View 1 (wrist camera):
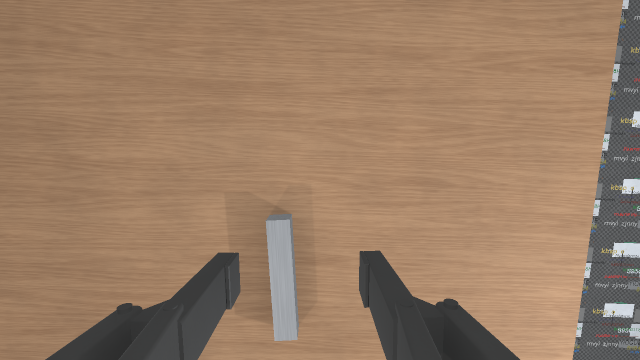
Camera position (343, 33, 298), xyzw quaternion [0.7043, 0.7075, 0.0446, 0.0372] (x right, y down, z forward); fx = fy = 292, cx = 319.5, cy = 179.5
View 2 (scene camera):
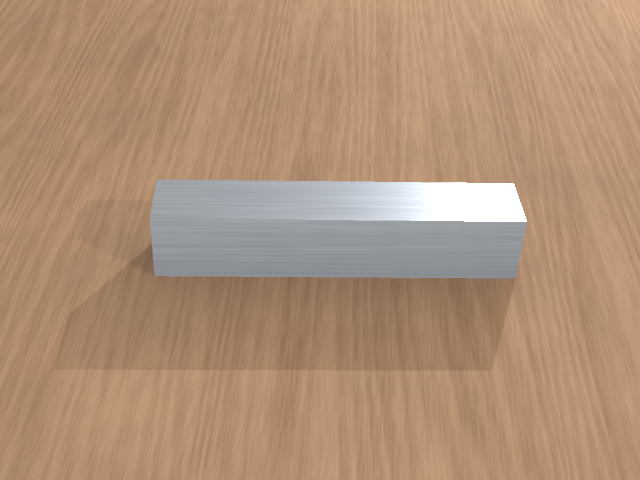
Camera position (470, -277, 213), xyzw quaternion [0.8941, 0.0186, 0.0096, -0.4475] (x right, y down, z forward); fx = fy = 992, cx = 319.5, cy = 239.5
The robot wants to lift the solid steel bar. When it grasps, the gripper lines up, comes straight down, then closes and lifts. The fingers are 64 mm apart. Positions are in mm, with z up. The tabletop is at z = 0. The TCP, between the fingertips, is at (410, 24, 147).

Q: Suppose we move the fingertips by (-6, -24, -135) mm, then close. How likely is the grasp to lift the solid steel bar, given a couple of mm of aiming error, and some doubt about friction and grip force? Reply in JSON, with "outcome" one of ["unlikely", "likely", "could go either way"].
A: {"outcome": "could go either way"}

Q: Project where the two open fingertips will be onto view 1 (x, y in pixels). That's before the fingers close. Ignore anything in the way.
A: (251, 207) and (315, 206)

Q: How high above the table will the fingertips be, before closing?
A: 12 mm

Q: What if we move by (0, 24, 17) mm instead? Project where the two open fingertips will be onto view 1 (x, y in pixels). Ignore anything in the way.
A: (281, 287) and (414, 285)

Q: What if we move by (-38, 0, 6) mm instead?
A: (234, 204) and (362, 202)

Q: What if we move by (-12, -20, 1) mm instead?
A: (200, 250) and (321, 249)

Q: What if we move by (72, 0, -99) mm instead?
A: (270, 301) and (341, 301)

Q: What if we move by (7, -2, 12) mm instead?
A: (229, 295) and (357, 293)

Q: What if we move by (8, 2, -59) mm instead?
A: (264, 248) and (350, 247)

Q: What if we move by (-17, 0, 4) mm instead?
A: (237, 243) and (360, 241)
